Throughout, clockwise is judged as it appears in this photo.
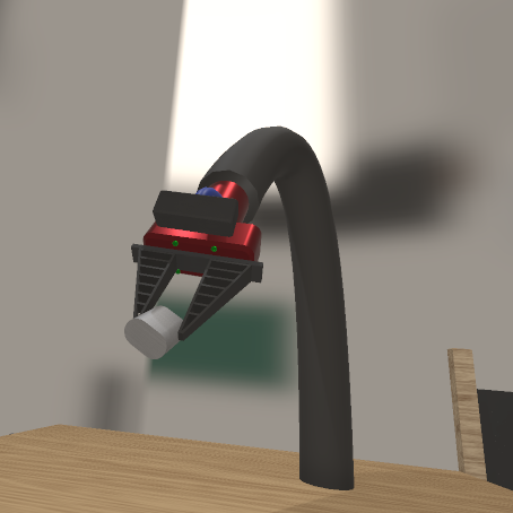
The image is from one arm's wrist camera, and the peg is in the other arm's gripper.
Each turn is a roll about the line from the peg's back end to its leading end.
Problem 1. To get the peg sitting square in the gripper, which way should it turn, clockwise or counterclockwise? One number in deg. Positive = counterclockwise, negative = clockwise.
+27
